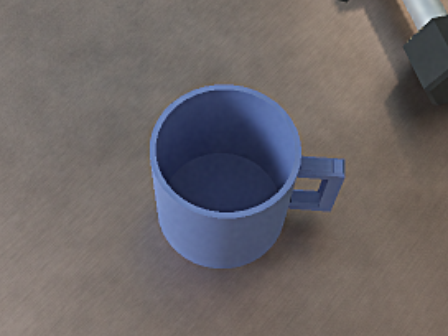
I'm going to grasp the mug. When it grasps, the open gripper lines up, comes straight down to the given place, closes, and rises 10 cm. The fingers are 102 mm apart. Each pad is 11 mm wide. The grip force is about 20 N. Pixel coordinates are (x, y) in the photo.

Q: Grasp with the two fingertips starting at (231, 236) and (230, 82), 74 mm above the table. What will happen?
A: It's held firmly, and lifts cleanly.
